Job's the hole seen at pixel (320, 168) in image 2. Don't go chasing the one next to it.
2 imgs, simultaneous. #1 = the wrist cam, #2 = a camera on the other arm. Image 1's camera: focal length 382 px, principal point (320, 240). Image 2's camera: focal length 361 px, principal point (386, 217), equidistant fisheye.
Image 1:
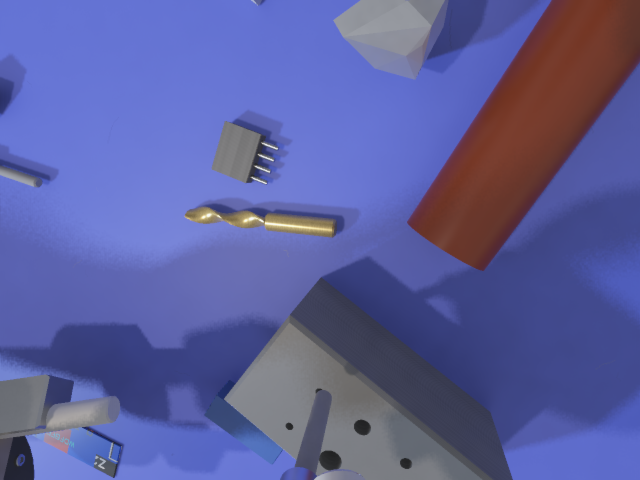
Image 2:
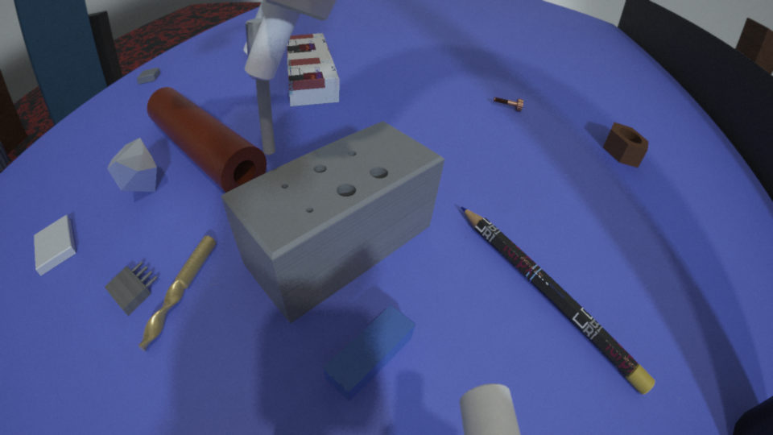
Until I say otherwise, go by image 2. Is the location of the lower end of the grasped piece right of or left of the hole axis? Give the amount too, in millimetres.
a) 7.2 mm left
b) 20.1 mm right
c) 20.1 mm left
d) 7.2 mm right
c
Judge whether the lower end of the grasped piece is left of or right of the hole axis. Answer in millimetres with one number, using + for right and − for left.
-20.1
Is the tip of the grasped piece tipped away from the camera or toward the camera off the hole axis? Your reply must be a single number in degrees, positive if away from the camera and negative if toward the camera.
-3.7
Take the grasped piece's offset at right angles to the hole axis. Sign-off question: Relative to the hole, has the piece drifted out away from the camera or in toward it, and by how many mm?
In toward the camera, 1.9 mm
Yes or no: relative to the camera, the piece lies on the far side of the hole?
No
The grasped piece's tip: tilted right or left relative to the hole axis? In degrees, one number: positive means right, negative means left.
-1.3
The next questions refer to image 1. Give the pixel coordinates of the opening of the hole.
(362, 427)
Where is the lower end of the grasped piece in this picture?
(324, 396)
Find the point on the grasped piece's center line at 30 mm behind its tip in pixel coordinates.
(303, 475)
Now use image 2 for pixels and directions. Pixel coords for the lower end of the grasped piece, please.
(269, 152)
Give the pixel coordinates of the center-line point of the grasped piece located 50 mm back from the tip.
(259, 27)
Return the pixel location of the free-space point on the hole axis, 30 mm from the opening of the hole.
(317, 106)
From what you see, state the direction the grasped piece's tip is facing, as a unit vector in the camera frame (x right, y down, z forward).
[-0.08, 0.75, 0.66]
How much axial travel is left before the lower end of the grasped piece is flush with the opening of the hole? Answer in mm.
12.6 mm
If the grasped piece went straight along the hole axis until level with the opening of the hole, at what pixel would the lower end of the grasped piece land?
(273, 177)
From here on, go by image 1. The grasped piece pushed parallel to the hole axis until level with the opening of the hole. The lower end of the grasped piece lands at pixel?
(332, 374)
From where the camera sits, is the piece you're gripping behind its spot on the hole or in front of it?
In front
